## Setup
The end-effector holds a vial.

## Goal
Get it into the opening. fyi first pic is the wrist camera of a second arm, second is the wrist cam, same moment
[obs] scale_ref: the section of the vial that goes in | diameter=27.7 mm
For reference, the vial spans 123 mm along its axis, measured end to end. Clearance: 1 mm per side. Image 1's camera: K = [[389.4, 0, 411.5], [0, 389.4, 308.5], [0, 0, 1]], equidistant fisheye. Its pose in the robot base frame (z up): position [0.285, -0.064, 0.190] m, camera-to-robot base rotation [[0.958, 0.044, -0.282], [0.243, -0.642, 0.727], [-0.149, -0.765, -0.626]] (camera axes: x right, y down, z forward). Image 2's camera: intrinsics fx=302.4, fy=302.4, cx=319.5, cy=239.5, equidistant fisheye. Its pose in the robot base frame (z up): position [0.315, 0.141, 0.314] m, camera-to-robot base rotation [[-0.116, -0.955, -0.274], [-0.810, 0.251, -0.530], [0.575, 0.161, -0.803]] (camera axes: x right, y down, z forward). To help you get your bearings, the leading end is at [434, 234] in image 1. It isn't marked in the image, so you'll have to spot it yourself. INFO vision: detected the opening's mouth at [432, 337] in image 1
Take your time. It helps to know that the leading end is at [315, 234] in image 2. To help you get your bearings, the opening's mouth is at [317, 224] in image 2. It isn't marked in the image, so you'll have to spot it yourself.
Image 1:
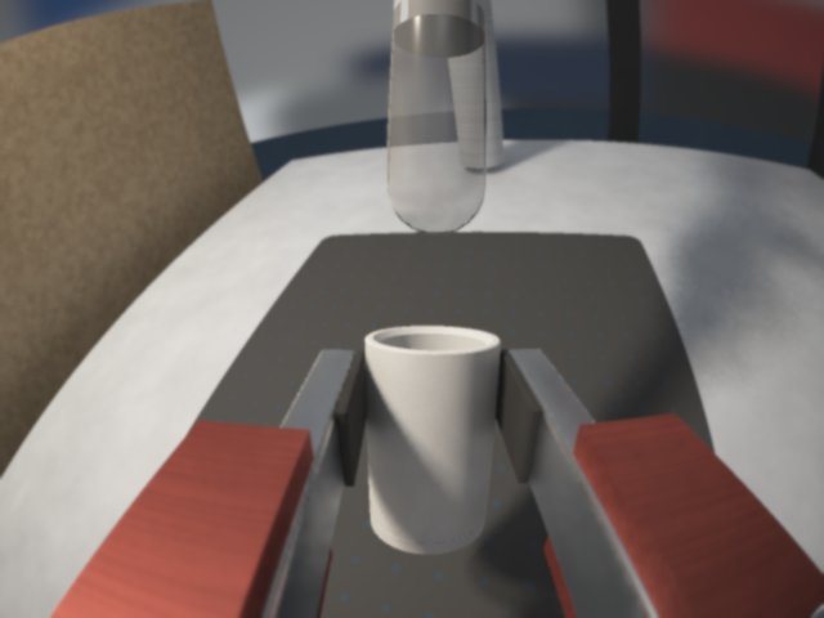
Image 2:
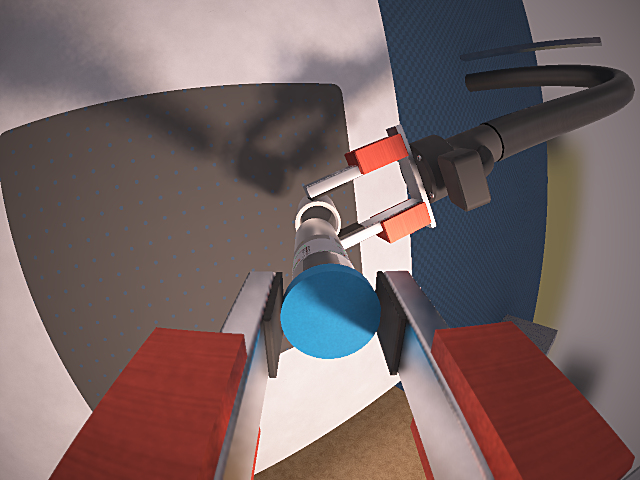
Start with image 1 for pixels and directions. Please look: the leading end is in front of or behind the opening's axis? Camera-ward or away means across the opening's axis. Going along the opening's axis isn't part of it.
behind
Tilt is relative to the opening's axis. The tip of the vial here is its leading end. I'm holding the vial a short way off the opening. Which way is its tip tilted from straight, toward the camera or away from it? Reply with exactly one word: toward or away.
away
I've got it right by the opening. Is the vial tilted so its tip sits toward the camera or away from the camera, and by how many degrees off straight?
Tip away from the camera, 2°
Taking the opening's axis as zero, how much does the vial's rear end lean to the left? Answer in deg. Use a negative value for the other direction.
-1
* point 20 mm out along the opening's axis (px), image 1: [434, 264]
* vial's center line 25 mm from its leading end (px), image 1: [437, 147]
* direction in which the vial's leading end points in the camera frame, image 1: [-0.03, 0.99, 0.16]
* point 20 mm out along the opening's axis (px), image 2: [318, 230]
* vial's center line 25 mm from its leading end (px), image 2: [316, 242]
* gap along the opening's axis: 28 mm
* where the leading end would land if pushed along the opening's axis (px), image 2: [314, 225]
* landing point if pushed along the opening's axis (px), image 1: [433, 335]
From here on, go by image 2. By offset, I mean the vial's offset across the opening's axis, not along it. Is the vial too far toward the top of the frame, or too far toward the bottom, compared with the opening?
Too far toward the bottom
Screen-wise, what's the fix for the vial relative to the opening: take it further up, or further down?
Take it further up on the screen.
